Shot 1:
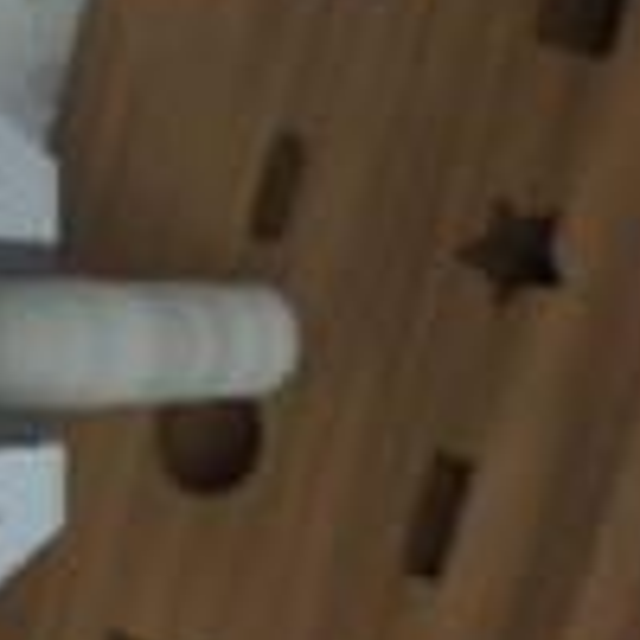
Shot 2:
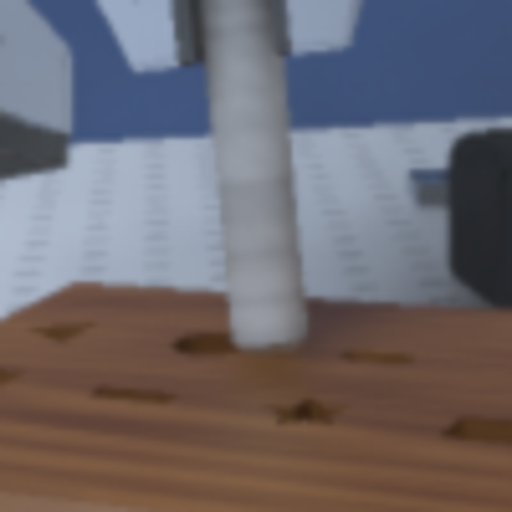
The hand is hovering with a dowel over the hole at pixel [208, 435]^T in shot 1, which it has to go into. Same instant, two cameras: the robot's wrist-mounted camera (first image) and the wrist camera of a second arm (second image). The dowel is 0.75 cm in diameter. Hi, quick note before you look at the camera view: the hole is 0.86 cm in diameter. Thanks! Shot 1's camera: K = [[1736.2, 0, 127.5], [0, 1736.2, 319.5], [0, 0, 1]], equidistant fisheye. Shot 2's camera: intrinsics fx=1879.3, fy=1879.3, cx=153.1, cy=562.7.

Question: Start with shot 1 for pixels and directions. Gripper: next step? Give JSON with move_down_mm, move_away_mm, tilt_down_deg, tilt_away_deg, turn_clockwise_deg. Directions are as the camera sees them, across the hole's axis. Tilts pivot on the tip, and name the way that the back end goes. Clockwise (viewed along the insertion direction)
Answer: {"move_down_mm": 6.9, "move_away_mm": 3.8, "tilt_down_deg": -5, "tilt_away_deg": -6, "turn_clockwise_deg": 0}
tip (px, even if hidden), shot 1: (262, 339)
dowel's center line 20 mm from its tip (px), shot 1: (76, 343)
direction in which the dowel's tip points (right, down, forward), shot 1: [0.61, 0.00, 0.79]
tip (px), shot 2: (271, 350)
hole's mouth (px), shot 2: (213, 343)
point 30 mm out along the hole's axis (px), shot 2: (198, 44)
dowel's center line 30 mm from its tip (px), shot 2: (242, 42)
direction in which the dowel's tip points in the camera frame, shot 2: [0.11, 0.96, 0.26]
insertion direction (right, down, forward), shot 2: [0.06, 0.92, 0.39]
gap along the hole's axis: 0.5 mm
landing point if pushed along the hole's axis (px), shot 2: (271, 355)
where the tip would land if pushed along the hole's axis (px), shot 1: (265, 340)
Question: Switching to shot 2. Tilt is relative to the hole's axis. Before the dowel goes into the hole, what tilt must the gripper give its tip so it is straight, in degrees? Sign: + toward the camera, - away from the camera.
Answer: -7°
